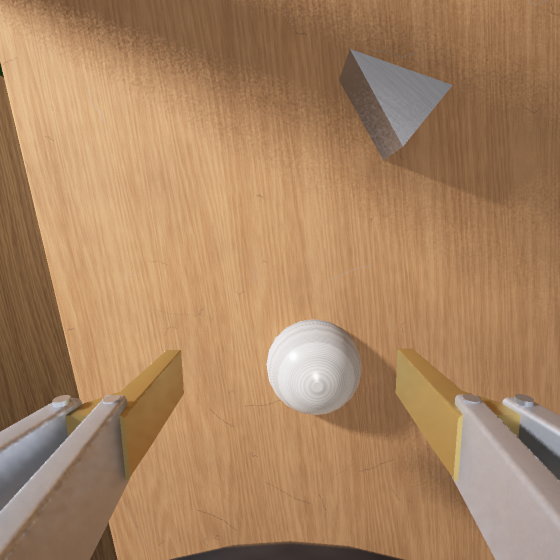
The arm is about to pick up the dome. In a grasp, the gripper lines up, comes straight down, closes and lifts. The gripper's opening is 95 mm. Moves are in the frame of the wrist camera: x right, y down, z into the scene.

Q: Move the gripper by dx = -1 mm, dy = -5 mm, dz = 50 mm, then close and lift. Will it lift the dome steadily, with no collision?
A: No.

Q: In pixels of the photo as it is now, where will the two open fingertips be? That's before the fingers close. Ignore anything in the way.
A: (205, 339) and (364, 338)
